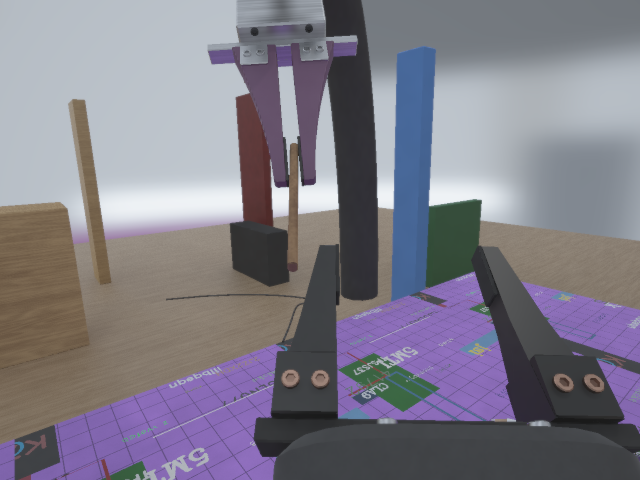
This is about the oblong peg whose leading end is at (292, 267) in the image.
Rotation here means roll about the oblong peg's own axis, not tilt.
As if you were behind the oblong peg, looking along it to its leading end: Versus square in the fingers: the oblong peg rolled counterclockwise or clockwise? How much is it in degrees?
Counterclockwise, 3 degrees
